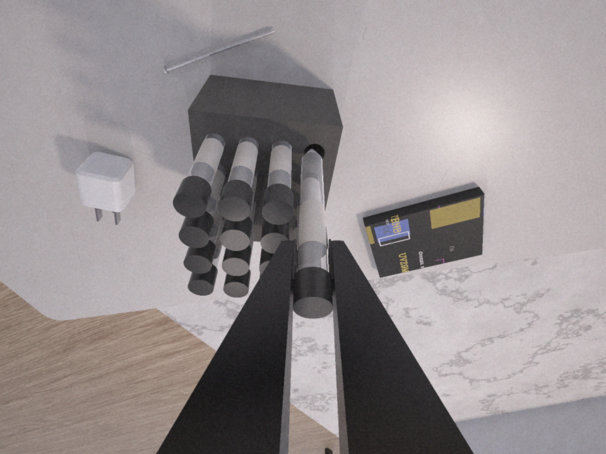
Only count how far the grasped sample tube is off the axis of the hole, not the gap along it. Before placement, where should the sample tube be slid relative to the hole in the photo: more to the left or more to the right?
It should be slid more to the right.
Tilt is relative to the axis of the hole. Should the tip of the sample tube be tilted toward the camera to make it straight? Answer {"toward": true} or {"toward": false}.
{"toward": false}
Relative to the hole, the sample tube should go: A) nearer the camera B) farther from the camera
B
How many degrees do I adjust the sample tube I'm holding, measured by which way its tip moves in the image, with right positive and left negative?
-2°
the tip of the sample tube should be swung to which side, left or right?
left
